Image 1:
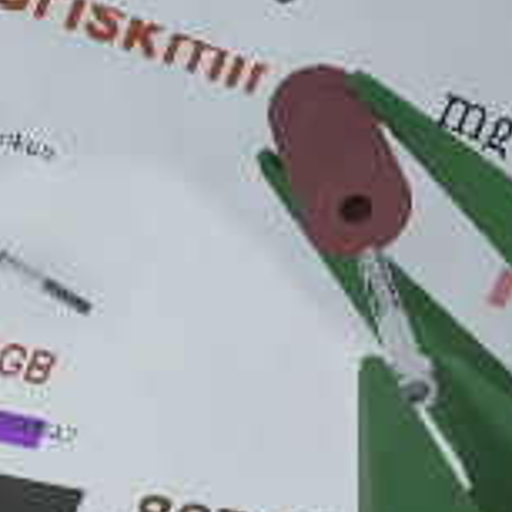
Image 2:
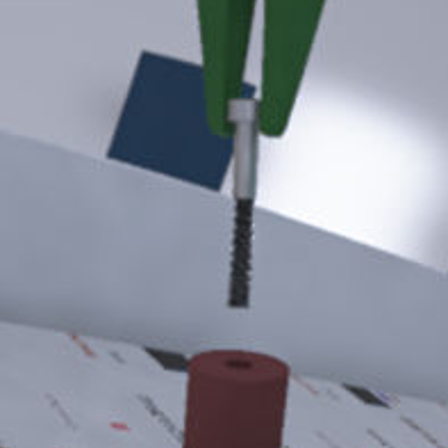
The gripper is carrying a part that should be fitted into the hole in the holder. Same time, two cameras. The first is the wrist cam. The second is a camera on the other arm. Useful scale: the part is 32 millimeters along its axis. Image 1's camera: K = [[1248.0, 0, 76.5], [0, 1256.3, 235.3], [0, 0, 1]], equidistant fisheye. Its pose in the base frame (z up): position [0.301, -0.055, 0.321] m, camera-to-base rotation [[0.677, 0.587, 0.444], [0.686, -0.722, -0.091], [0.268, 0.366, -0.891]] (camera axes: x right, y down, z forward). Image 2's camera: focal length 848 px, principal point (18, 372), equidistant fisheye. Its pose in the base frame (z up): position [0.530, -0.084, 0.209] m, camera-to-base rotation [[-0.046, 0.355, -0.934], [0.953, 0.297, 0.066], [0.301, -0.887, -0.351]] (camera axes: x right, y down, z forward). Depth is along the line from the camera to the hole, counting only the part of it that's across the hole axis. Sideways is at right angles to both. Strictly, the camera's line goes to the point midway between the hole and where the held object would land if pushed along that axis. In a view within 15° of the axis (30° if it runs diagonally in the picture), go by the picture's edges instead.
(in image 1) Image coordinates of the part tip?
(370, 259)

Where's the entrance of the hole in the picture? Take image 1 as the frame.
(356, 209)

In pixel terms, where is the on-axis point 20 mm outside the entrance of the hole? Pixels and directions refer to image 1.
(387, 291)

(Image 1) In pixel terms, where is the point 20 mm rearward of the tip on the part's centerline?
(396, 336)

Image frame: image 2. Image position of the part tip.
(238, 307)

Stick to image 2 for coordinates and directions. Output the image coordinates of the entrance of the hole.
(239, 364)

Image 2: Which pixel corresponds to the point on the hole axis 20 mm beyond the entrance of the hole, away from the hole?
(247, 241)

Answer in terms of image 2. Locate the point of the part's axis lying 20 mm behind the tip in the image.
(245, 178)

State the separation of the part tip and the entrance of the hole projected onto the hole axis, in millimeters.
9.8

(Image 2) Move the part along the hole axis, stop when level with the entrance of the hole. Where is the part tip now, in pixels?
(233, 367)

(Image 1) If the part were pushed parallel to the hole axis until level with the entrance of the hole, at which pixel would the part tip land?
(355, 221)

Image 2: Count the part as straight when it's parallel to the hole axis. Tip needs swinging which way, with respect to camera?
Away from the camera.

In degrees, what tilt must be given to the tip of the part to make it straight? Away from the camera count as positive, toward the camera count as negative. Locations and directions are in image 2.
+7°

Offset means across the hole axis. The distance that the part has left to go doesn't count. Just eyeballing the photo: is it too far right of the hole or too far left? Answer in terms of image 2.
It's too far left.

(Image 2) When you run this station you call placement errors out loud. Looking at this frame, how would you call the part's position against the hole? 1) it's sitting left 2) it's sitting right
1

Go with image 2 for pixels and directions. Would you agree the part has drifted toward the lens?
Yes

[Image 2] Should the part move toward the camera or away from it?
away

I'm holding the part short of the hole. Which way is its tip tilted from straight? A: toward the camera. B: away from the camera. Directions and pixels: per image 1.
B

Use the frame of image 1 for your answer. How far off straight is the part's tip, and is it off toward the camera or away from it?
7°, away from the camera

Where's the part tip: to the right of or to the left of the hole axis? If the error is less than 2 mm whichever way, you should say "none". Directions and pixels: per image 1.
none

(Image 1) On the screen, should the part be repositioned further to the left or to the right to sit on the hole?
It should be repositioned further to the right.
